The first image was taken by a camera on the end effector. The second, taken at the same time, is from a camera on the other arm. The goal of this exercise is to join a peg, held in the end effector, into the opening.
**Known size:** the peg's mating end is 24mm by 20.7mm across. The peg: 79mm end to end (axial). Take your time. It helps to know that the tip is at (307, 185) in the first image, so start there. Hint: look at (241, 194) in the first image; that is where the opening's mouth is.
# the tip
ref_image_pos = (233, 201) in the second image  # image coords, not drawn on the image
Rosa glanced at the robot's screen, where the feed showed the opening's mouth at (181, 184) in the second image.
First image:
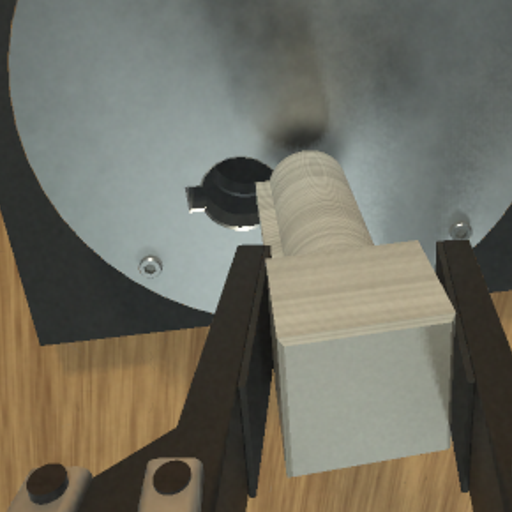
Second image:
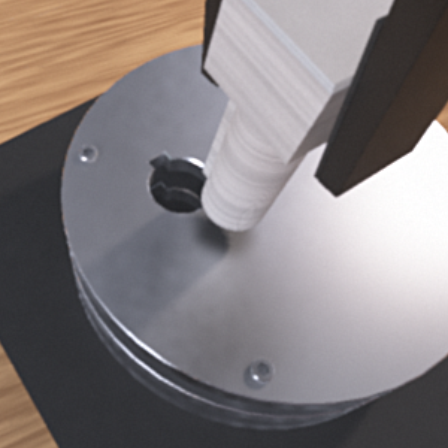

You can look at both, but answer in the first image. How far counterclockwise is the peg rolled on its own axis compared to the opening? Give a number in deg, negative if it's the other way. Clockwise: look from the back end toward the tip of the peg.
-3

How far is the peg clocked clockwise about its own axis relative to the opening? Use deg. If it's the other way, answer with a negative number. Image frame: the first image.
3

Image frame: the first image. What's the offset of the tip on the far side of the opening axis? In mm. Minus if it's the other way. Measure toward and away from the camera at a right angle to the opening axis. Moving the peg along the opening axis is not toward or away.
-7.8

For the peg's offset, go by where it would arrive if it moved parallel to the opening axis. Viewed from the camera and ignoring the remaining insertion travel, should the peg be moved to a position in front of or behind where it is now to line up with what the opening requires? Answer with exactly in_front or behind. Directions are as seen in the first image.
behind

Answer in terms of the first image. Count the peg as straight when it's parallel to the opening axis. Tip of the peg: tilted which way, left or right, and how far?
6° to the left

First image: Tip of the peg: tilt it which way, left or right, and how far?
6° to the right
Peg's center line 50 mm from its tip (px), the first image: (340, 297)
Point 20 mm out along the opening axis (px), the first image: (236, 231)
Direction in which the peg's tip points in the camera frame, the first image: [-0.19, -0.35, 0.92]
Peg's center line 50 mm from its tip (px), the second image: (286, 103)
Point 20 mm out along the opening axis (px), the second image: (187, 148)
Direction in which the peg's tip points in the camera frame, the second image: [-0.07, 0.46, 0.88]
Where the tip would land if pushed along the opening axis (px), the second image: (228, 215)
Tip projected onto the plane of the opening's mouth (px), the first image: (306, 169)

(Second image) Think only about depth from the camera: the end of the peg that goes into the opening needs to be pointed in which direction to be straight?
Toward the camera

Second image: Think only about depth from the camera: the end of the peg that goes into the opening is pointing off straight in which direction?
Away from the camera
